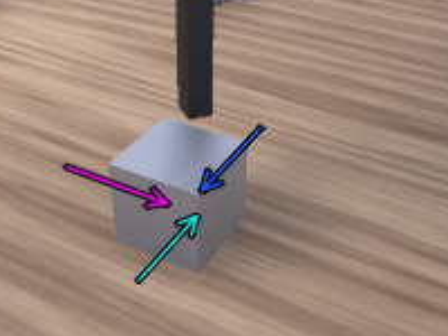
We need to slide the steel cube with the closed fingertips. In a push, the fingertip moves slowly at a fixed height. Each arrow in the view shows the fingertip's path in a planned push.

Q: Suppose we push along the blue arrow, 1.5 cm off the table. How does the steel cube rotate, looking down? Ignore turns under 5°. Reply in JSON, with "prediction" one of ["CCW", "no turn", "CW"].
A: {"prediction": "CW"}
